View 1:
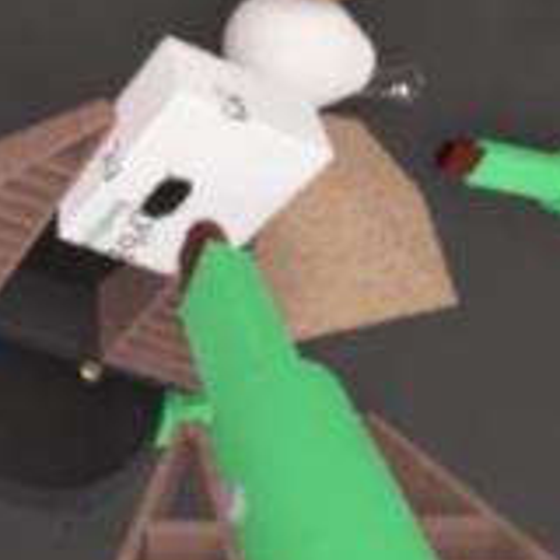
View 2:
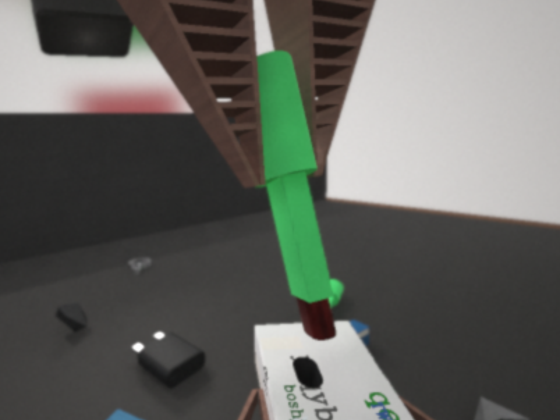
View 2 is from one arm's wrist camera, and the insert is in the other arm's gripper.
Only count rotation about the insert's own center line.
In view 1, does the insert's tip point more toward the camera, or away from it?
away
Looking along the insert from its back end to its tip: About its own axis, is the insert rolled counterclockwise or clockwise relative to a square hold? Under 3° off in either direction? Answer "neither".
clockwise
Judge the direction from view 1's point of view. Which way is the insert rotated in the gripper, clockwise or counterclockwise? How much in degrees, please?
19° clockwise
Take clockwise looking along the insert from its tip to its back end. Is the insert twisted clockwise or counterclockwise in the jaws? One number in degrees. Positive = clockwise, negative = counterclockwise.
-19
